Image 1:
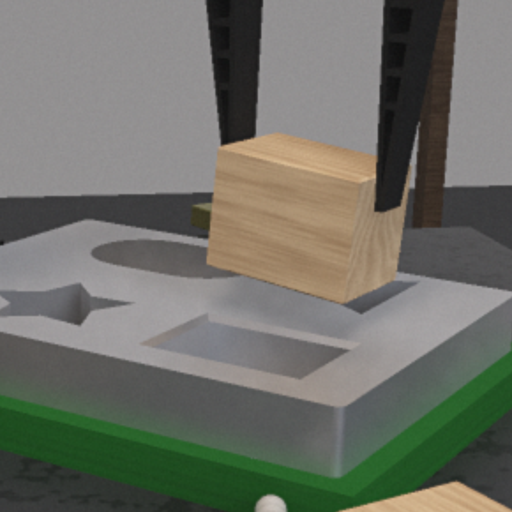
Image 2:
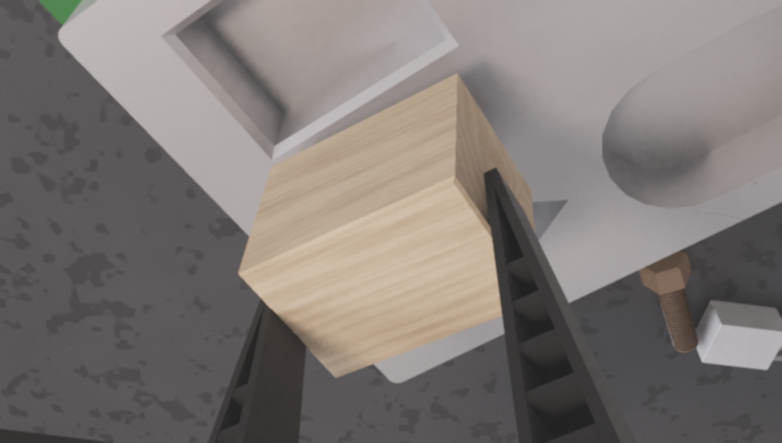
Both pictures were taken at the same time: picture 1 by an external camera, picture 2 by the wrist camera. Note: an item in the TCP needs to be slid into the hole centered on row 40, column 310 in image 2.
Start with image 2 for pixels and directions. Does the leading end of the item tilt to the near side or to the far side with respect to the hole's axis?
Near side

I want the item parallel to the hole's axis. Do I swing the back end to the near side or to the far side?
Near side

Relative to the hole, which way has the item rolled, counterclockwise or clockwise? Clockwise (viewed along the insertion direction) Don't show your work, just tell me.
Clockwise

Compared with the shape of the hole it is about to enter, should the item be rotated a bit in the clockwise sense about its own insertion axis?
No

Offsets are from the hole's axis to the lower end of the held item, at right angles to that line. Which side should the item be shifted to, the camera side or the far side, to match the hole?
The camera side, 24.2 mm.

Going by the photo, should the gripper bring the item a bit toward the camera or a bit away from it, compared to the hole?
A bit toward the camera, 24.2 mm.

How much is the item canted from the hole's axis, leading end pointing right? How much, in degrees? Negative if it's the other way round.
3.9

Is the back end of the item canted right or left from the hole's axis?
Left
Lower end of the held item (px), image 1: (301, 273)
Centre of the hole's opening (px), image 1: (250, 343)
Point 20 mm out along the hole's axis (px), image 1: (253, 275)
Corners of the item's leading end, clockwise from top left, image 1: (209, 265), (264, 245), (392, 281), (341, 304)
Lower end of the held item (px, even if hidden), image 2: (401, 176)
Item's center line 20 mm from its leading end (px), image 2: (394, 234)
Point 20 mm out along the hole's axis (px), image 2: (302, 83)
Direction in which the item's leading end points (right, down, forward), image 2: [0.07, -0.62, 0.78]
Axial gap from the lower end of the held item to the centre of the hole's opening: 13.2 mm
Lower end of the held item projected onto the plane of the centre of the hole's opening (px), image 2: (400, 145)
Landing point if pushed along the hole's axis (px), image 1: (299, 315)
